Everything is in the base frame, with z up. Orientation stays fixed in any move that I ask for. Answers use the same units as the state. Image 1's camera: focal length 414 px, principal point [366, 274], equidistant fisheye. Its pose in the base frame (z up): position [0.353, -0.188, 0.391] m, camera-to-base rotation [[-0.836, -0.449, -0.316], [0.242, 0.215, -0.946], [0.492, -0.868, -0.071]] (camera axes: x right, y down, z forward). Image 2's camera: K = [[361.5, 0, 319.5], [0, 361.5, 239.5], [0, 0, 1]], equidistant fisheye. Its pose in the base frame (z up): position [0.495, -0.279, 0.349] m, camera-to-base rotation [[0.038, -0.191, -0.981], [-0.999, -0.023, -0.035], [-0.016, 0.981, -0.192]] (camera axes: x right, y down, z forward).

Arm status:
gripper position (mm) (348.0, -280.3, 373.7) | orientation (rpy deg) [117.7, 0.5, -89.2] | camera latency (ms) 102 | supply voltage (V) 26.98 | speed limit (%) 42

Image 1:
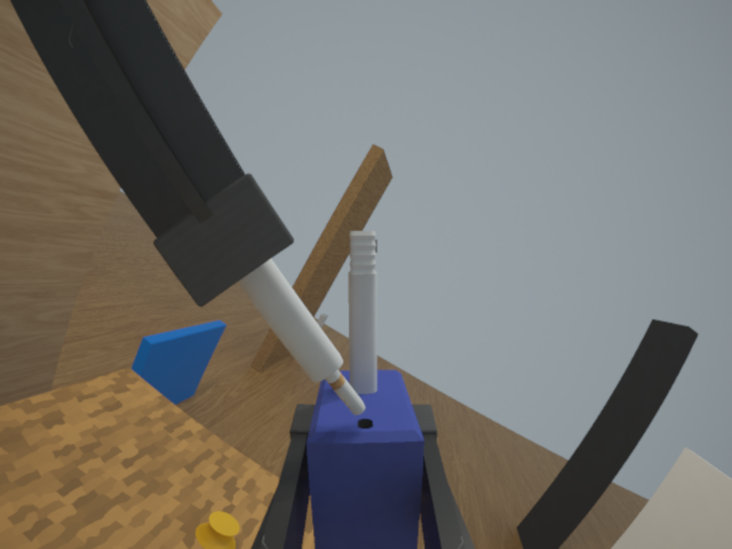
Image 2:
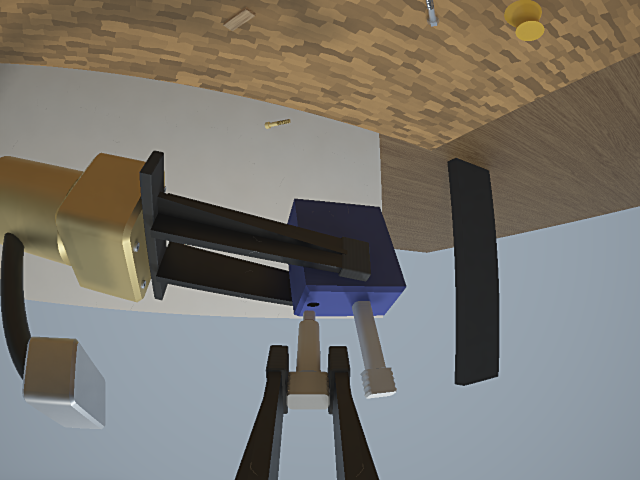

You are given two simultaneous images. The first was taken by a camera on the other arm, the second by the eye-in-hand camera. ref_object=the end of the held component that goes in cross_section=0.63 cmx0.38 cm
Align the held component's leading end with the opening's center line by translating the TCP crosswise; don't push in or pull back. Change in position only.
(-2.5, -2.9, 0.9)
